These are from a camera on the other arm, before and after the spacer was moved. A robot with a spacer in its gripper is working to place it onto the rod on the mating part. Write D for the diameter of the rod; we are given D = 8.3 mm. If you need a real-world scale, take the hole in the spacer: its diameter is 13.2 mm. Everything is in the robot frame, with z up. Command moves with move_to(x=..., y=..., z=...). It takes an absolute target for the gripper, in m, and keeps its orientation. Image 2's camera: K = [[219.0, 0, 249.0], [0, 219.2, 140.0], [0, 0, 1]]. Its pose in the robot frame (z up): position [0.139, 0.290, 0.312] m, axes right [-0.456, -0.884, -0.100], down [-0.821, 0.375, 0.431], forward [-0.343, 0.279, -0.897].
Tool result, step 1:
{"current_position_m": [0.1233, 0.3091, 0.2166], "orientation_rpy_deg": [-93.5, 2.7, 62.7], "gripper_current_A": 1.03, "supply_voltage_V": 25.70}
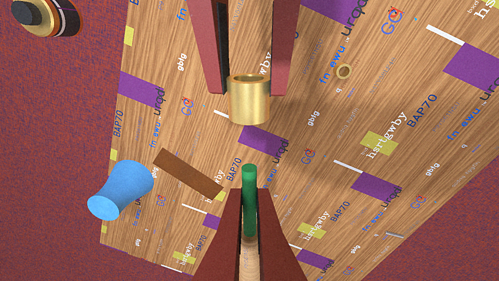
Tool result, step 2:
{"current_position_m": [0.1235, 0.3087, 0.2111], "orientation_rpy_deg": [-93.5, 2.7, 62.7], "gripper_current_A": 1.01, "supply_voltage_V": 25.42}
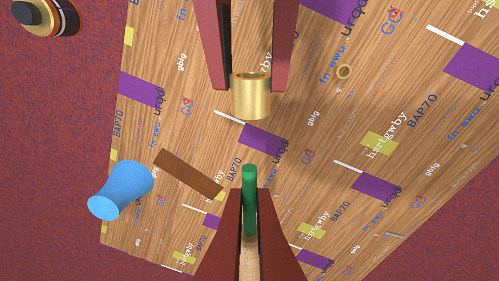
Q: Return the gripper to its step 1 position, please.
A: move_to(x=0.1233, y=0.3091, z=0.2166)
